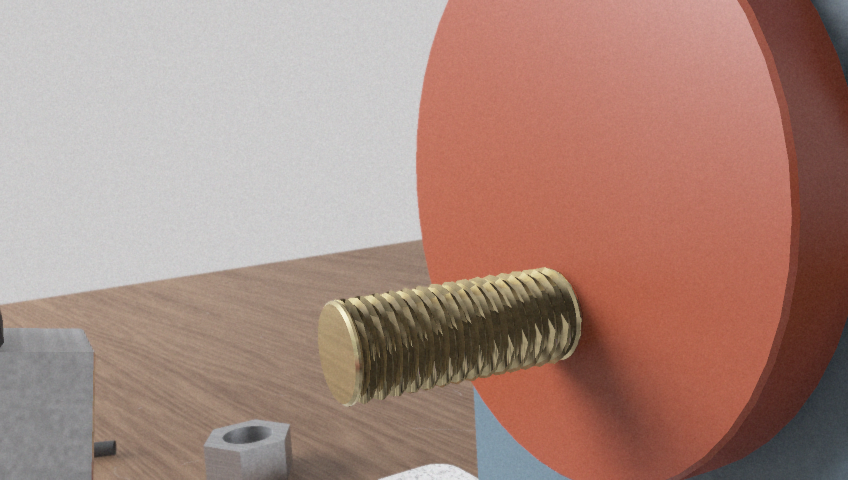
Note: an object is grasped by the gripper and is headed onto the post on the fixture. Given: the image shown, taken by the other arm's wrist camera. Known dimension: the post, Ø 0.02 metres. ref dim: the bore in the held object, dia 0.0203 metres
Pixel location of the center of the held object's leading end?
[81, 442]
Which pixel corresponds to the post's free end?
[335, 353]
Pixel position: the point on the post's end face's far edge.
[319, 357]
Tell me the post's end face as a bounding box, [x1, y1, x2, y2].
[317, 304, 355, 403]
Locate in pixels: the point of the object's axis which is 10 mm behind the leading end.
[8, 446]
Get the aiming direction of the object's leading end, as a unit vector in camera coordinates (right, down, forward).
[0.88, 0.06, 0.46]
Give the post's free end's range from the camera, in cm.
15.0 cm
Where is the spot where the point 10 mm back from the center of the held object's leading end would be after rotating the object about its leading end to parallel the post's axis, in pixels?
[8, 457]
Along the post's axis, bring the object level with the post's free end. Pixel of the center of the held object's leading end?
[344, 388]
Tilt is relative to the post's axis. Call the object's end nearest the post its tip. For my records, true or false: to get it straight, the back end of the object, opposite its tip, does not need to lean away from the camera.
False
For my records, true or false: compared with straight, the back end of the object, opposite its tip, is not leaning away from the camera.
True
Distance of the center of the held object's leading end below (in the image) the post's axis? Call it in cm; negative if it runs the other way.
0.64
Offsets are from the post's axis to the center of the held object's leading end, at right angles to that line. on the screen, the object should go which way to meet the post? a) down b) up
b
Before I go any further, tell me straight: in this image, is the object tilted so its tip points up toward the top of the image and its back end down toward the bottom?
No
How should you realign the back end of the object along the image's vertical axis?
Tilt it down
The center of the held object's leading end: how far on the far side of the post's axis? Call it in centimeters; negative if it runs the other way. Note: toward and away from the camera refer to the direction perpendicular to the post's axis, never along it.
-0.15
